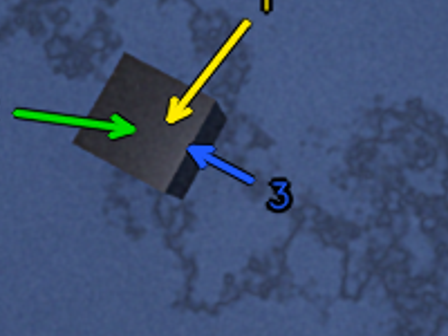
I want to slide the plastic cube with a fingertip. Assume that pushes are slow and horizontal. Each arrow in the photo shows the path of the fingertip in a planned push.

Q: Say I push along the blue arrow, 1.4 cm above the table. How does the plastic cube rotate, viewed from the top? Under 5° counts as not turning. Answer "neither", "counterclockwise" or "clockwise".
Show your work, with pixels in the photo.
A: The push goes from [250, 180] to [191, 148].
In the photo, it goes mostly left.
The center of mass is at [155, 130].
The push's line passes through the center of mass.
Pushing left, through the center of mass, slides it with almost no turn.
Answer: neither
